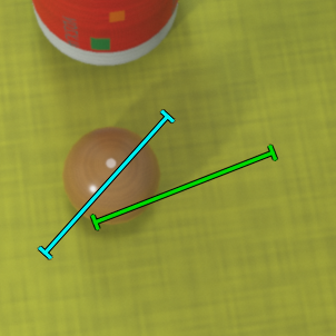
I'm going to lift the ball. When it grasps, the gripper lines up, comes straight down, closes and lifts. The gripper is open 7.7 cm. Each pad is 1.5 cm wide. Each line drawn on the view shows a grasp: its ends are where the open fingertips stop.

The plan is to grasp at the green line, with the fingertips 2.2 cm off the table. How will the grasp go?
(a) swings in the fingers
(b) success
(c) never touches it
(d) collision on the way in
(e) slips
d
